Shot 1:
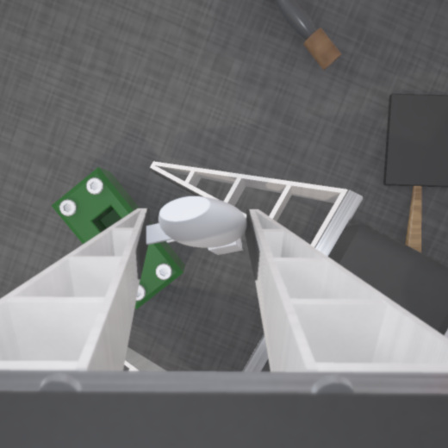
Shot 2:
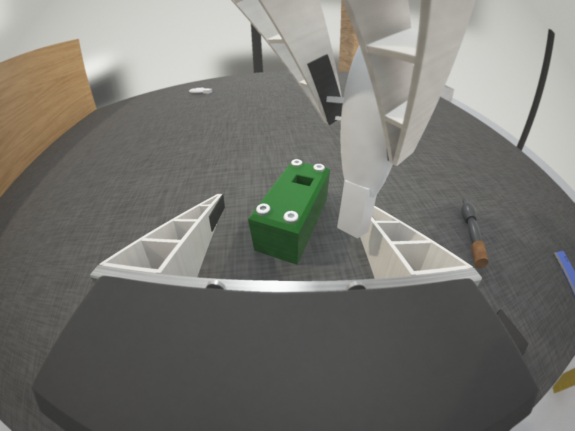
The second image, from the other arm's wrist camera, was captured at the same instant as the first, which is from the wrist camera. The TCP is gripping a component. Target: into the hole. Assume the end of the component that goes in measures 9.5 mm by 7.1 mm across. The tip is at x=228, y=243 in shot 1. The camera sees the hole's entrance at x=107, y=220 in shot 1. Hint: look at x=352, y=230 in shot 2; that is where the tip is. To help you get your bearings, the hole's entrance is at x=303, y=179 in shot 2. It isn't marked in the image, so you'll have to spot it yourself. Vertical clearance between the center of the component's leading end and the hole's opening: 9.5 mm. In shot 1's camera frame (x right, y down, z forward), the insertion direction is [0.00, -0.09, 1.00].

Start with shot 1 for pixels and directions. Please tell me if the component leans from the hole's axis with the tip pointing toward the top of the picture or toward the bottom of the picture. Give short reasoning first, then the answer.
Tip at x=228, y=243
50 mm back along its center line: x=199, y=220
If it were straight, that would be at x=242, y=259
The difference has a component of 38.2 px toward the top of the picture
At about 3.82 px/mm, that's 38.2 / 3.82 = 10.0 mm
Its rear end leans asin(10.0 / 50) = 12° that way, so its tip points toward the bottom of the picture
Answer: down
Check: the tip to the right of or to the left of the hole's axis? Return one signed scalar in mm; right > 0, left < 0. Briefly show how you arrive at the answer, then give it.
Tip at x=228, y=243, hole at x=107, y=220
Gap along the axis ≈ 9.5 mm
Pushed straight in, it lands at x=227, y=241
Its miss has a component of 119.8 px right
Scale that way ≈ 2.52 px/mm
Offset = 119.8 / 2.52 = 47.5 mm
Answer: 47.5
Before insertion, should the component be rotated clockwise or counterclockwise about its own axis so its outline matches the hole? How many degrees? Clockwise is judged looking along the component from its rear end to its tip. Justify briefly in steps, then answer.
Across its tip, its midline runs from x=217, y=245 to x=240, y=241
Matched to the hole, that would run from x=219, y=250 to x=238, y=236
So it's rolled about 27° clockwise
Answer: counterclockwise, 27°
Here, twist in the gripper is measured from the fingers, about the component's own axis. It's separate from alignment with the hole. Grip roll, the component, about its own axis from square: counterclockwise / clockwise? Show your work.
Across its tip, its midline runs from x=217, y=245 to x=240, y=241
Square in the fingers, that would run from x=217, y=243 to x=240, y=243
So it's rolled about 10° counterclockwise
Answer: counterclockwise
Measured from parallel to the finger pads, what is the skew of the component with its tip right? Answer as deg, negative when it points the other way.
13
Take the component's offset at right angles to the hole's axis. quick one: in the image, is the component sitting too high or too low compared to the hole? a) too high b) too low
b
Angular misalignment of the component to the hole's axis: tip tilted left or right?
right
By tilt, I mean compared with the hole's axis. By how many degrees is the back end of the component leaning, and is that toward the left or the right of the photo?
13°, toward the left.
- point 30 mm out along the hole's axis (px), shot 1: x=87, y=223
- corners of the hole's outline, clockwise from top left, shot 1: x=91, y=221, x=110, y=205, x=123, y=220, x=103, y=236
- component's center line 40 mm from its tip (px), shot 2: x=370, y=119
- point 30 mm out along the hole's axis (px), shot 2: x=304, y=127
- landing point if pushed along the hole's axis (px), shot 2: x=348, y=246
